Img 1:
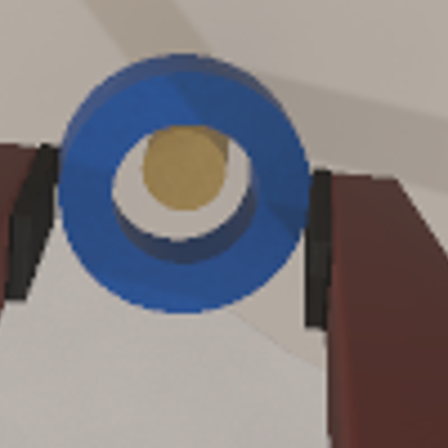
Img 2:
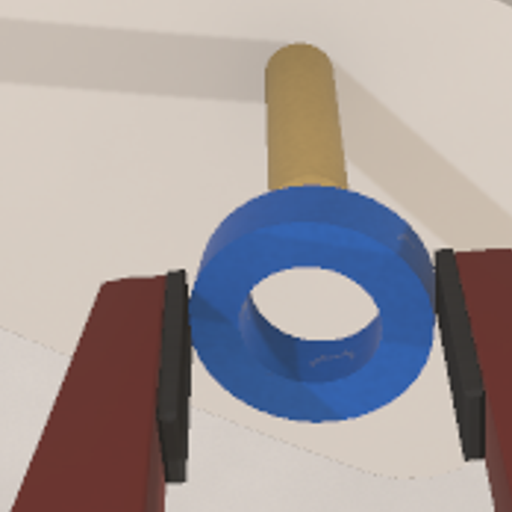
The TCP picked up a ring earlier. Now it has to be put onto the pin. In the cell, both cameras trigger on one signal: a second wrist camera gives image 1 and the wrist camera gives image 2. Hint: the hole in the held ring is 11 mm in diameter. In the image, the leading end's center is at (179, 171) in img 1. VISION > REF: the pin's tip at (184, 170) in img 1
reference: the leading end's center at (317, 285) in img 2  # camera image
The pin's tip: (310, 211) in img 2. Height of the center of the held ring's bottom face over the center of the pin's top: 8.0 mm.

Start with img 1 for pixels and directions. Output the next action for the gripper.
Tilt the ring's back end 8 degrees left, pivoting on its leading end. Shift the ring 2.2 mm away from the camera. Then guide it straight on.
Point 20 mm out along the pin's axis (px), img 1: (169, 246)
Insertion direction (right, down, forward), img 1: [0.07, -0.22, 0.97]
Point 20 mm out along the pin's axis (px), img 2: (321, 350)
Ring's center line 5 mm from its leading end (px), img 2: (311, 320)
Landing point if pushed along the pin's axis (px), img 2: (313, 233)
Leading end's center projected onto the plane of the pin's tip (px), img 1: (184, 144)
